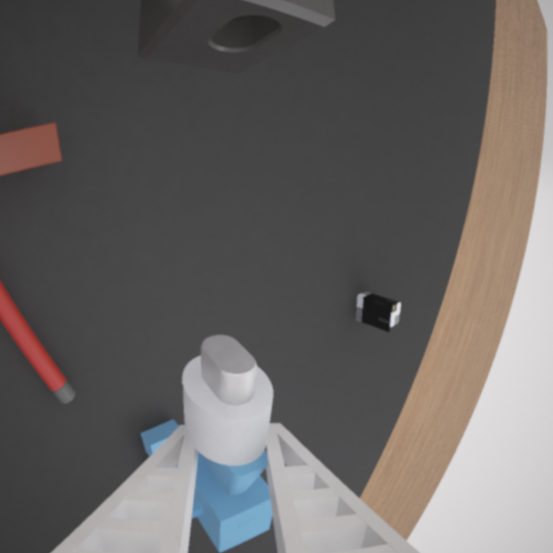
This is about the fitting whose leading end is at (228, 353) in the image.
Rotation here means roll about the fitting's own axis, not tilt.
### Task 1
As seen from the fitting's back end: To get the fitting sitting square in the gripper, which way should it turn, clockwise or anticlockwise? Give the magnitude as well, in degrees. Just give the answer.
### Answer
29 degrees anticlockwise
